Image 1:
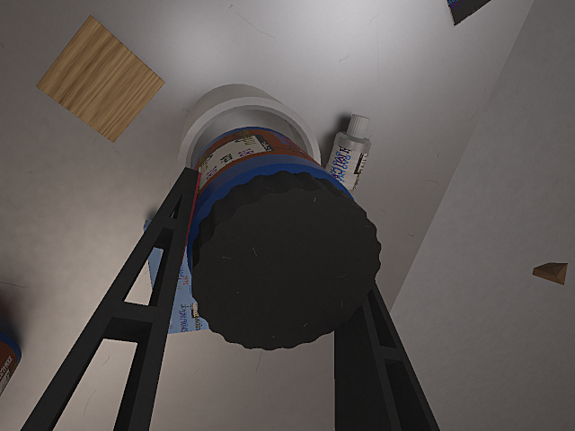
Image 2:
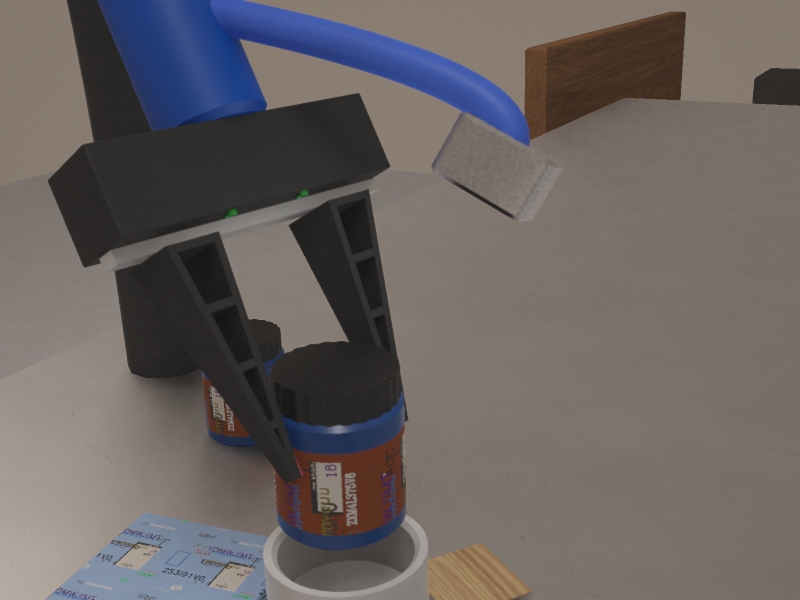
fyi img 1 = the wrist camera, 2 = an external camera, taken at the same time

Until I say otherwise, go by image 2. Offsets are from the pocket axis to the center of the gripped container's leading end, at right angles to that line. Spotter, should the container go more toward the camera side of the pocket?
Yes

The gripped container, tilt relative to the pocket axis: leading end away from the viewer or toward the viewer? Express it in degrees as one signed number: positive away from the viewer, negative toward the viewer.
1.4

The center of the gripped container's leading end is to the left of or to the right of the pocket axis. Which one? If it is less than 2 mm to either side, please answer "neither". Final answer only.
neither

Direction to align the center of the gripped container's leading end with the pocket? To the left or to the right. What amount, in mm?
right, 1 mm
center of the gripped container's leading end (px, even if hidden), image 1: (251, 186)
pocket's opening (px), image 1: (252, 172)
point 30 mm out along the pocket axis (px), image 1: (264, 199)
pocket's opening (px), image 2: (345, 546)
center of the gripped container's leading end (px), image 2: (342, 515)
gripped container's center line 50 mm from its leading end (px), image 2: (336, 401)
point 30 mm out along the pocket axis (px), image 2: (342, 479)
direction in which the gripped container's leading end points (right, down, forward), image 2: [0.02, 0.93, 0.36]
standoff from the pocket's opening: 12 mm
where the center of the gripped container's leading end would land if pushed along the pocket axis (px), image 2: (343, 542)
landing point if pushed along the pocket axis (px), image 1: (247, 176)

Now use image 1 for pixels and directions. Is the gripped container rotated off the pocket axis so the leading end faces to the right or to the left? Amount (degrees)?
left, 1.4°

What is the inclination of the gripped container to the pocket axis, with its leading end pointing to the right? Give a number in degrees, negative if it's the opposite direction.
-1.4

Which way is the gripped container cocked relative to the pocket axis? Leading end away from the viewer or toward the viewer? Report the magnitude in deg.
away, 0.6°
